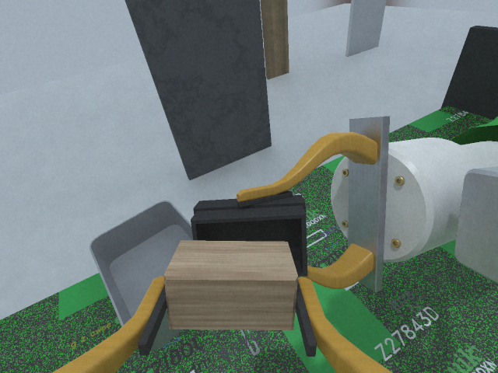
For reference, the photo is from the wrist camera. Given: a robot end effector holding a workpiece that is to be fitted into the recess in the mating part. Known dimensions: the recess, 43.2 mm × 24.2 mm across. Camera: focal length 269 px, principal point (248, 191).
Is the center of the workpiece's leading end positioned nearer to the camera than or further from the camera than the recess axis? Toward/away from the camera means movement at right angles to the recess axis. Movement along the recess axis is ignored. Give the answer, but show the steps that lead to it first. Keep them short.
Leading end at (234, 263), recess at (249, 248)
Gap along the axis ≈ 11.2 mm
Pushed straight in, it lands at (237, 250)
Its miss has a component of 3.4 px further from the camera
Scale that way ≈ 2.2 px/mm
Offset = 3.4 / 2.2 = 1.5 mm
Answer: Further
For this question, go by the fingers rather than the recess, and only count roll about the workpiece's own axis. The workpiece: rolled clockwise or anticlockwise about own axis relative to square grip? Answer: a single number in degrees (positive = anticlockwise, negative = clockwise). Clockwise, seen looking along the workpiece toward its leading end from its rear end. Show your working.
Across its leading end, its midline runs from (185, 262) to (283, 263)
Square in the fingers, that would run from (185, 262) to (283, 263)
So it's rolled about 0°
Answer: 0
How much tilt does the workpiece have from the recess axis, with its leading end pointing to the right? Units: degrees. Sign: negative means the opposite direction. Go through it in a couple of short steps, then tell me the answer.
Leading end at (234, 263)
20 mm back along its center line: (231, 299)
If it were straight, that would be at (227, 295)
The difference has a component of 4.5 px to the right
At about 3.27 px/mm, that's 4.5 / 3.27 = 1.4 mm
Its rear end leans asin(1.4 / 20) = 4° that way, so its leading end points to the left
Answer: -4
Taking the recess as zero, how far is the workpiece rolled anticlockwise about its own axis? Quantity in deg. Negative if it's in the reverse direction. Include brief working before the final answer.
Across its leading end, its midline runs from (185, 262) to (283, 263)
Matched to the recess, that would run from (185, 266) to (283, 259)
So it's rolled about 5° clockwise
Answer: -5
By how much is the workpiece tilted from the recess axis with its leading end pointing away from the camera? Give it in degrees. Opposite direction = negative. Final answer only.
-3
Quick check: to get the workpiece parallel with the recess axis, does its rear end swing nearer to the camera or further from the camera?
Nearer
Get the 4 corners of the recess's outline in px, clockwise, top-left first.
(195, 224), (301, 218), (303, 272), (202, 276)
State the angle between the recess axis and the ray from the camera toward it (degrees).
26°
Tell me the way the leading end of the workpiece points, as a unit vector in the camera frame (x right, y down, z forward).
[-0.01, -0.30, 0.95]
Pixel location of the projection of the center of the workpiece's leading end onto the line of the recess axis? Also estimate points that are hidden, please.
(248, 261)
